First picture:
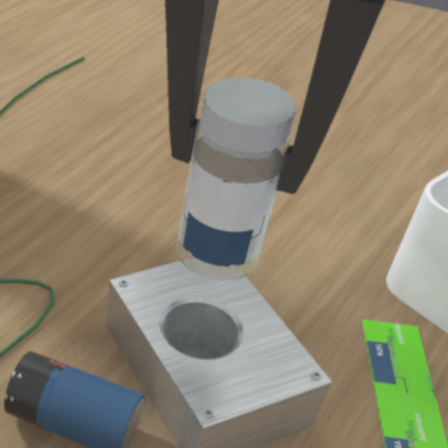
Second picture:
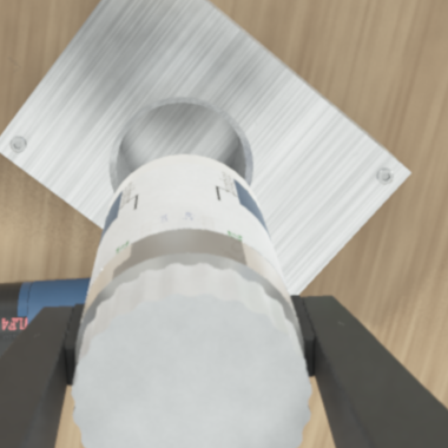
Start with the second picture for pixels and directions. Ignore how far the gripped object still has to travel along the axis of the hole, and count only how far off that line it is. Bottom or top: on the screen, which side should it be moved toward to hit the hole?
top
